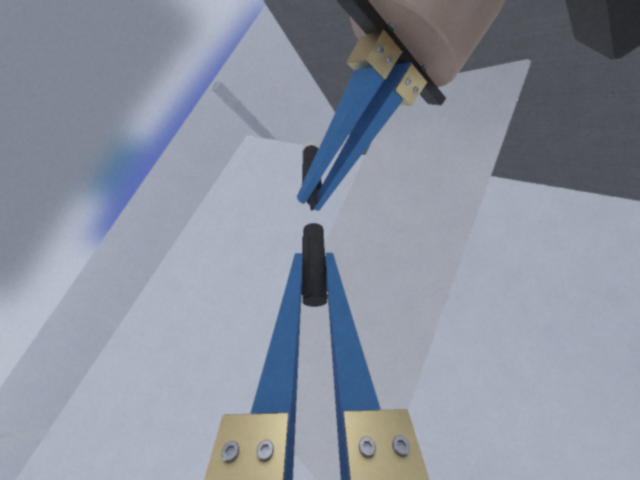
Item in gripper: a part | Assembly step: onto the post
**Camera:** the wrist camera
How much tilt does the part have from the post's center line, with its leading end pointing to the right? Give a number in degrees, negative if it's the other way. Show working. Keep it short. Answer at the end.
Leading end at [313, 229]
50 mm back along its center line: [314, 298]
If it were straight, that would be at [314, 298]
The difference has a component of 0.3 px to the right
At about 1.82 px/mm, that's 0.3 / 1.82 = 0.2 mm
Its back end leans asin(0.2 / 50) = 0° that way
Final answer: 0
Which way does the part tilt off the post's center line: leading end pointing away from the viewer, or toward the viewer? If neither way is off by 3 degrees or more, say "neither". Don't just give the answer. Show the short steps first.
If it were straight, the part would be seen about 50° from end-on
It's seen about 50° from end-on
Its back end leans 50 - 50 = 0°
Final answer: neither
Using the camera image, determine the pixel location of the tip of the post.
[312, 209]
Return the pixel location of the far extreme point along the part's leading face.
[313, 235]
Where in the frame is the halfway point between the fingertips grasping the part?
[314, 257]
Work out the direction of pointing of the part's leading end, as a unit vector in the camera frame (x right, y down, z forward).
[-0.03, -0.79, 0.61]
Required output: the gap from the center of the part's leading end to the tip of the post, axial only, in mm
19.1 mm
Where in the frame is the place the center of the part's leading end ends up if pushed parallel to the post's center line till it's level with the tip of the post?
[313, 209]
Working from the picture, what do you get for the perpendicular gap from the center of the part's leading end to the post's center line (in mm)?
0.7 mm
